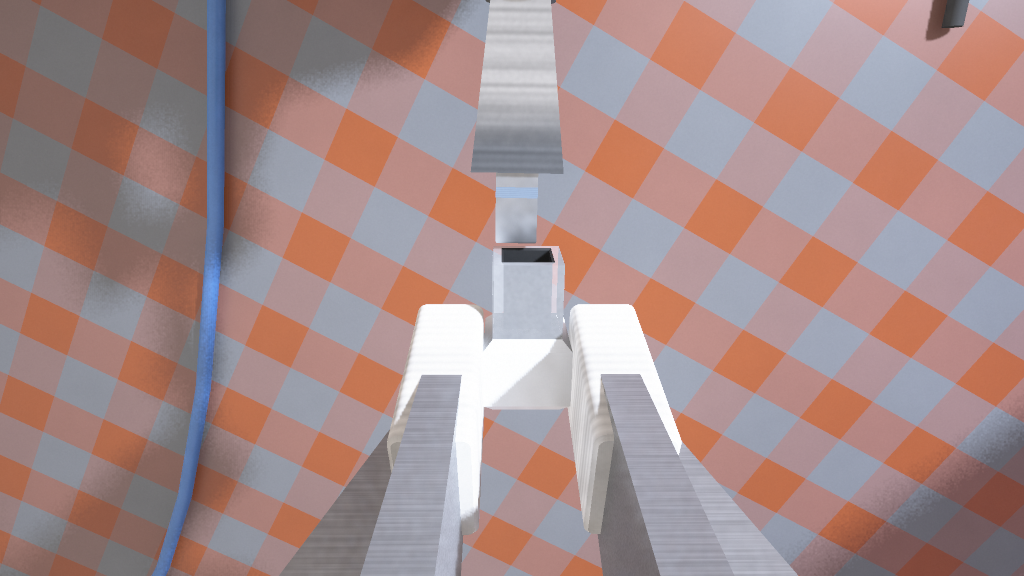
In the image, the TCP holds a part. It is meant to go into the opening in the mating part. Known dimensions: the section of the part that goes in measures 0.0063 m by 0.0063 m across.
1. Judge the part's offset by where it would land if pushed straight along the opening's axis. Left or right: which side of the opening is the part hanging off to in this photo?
left
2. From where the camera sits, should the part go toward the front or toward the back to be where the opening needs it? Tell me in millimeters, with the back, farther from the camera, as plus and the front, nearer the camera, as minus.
-4.9 mm
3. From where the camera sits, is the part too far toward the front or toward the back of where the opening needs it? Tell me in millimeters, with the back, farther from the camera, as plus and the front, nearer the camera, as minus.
+4.9 mm
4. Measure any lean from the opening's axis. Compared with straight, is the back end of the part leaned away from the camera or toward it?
Away from the camera
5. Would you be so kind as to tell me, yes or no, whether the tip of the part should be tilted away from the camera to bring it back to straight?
Yes
